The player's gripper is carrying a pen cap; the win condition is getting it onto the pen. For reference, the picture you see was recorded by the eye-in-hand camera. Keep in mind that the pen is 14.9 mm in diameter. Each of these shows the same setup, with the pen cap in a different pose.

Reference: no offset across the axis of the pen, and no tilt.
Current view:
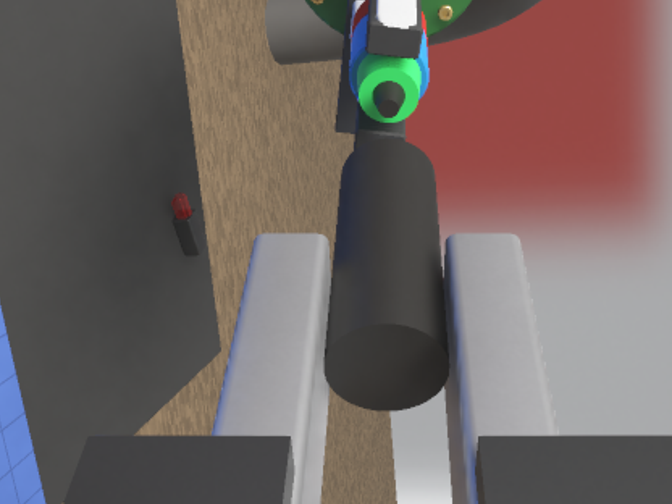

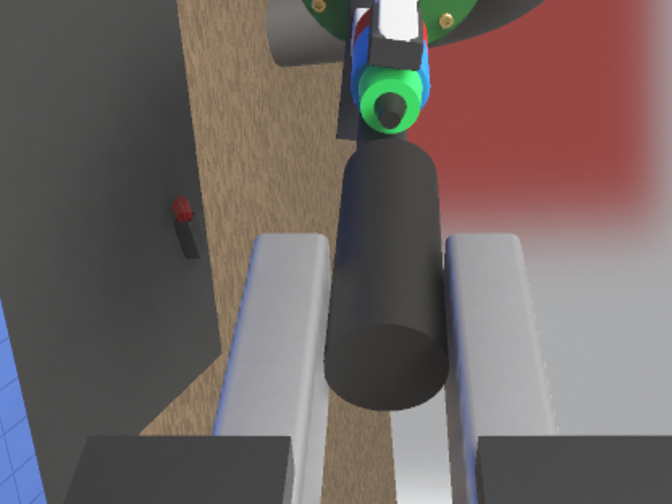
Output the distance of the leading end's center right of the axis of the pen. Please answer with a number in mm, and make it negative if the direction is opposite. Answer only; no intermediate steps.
0
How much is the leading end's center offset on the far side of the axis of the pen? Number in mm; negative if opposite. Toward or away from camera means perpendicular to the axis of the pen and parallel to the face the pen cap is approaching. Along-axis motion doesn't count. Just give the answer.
-3
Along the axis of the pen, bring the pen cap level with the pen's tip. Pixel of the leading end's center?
(390, 109)
